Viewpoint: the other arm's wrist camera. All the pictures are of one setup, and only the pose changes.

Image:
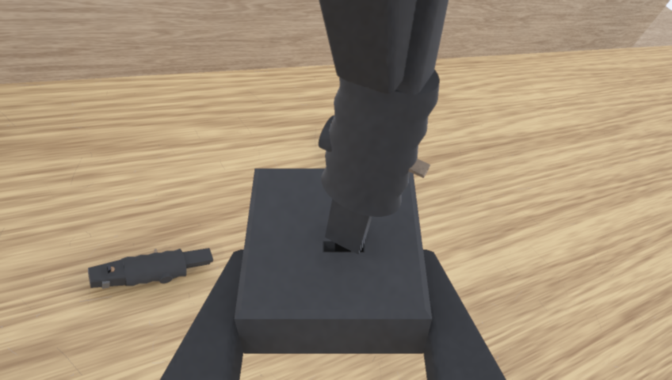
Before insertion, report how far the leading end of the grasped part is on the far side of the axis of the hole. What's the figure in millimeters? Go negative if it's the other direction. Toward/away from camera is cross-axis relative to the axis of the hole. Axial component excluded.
-1
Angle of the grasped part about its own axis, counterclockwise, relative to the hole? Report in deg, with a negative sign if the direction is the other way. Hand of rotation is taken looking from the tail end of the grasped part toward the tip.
-27.7
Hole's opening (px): (343, 235)

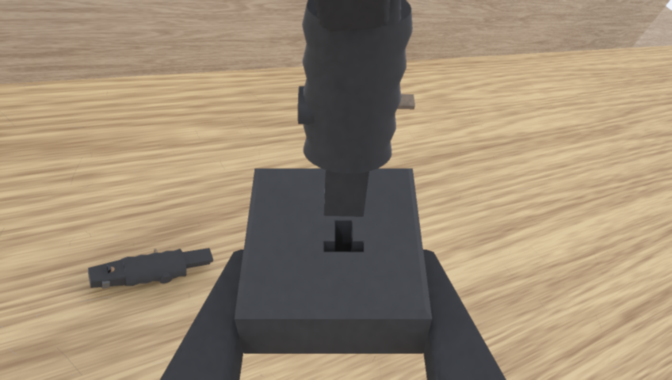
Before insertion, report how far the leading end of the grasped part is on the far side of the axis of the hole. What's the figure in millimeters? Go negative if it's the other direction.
1
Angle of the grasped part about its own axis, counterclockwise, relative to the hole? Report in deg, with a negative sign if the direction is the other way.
-0.1
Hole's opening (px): (343, 235)

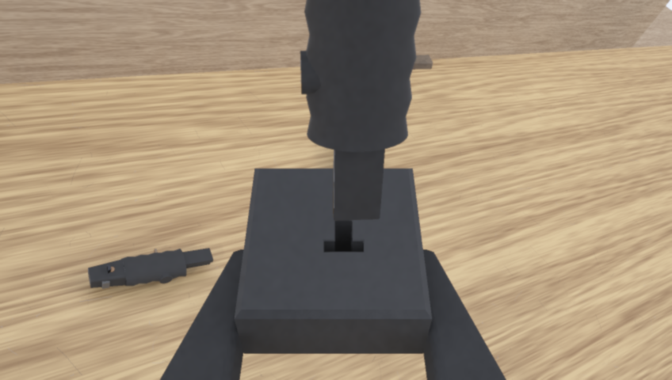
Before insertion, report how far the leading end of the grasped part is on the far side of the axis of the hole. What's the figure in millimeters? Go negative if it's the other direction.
-10
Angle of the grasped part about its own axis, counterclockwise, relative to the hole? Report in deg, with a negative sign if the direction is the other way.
3.9
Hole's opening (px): (343, 235)
